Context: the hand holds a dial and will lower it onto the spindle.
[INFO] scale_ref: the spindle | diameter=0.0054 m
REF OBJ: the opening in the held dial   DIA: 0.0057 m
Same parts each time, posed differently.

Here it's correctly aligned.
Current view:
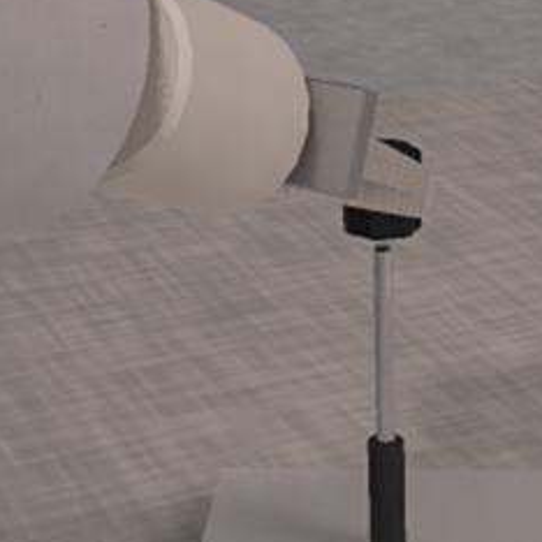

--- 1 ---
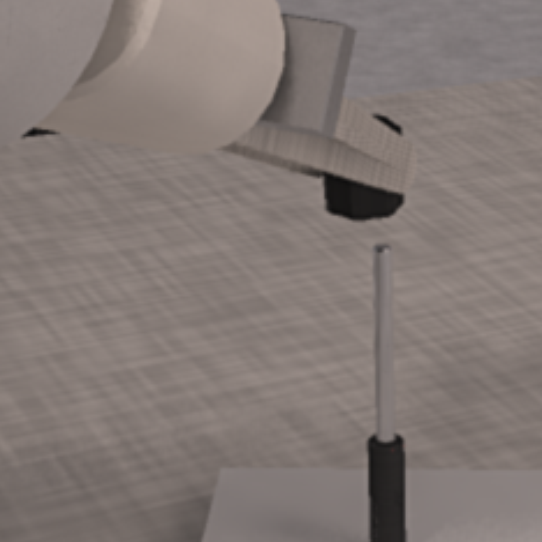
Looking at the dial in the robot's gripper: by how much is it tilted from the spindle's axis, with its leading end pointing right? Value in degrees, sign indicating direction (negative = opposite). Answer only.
1
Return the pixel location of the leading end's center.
(363, 204)
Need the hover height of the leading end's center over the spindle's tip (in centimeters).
1.27 cm
